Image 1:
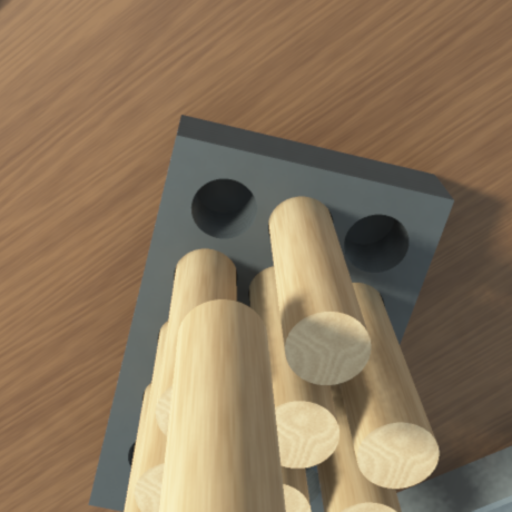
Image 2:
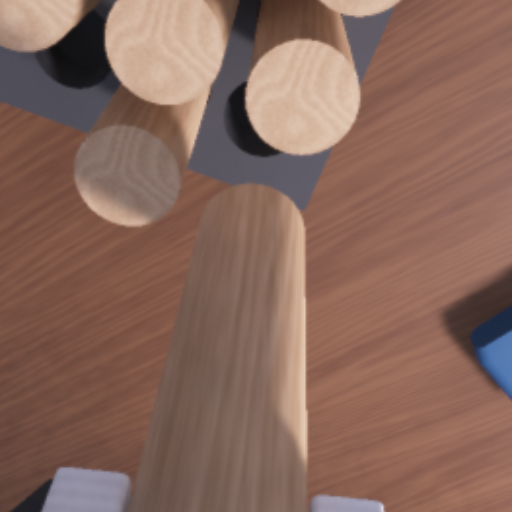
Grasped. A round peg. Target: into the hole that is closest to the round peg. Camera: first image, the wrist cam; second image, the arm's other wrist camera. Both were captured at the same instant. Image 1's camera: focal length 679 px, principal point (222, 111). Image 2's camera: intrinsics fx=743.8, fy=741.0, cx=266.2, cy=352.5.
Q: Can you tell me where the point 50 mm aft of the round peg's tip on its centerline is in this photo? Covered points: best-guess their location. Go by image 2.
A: (229, 424)
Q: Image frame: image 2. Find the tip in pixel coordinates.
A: (251, 233)
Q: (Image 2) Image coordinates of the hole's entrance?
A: (263, 118)
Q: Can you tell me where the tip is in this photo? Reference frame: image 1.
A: (222, 338)
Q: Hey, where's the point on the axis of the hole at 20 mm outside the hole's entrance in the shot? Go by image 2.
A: (260, 148)
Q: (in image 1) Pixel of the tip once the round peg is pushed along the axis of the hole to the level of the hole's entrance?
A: (224, 209)
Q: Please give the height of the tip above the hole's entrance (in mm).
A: 61.5 mm
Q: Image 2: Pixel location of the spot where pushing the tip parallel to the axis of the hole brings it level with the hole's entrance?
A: (262, 118)
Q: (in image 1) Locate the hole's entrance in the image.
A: (224, 209)
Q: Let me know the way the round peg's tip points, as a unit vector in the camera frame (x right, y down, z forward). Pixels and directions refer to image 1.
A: [0.00, -0.28, 0.96]
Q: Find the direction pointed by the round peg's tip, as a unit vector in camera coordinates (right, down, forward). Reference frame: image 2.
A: [0.04, -0.59, 0.81]
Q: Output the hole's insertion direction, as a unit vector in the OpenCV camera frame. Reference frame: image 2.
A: [0.03, -0.58, 0.81]
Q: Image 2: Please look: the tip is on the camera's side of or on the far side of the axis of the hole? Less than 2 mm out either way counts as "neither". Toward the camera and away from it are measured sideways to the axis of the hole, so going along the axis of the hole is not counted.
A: neither
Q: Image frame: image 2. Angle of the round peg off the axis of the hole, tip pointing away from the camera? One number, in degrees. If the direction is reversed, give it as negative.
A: 0
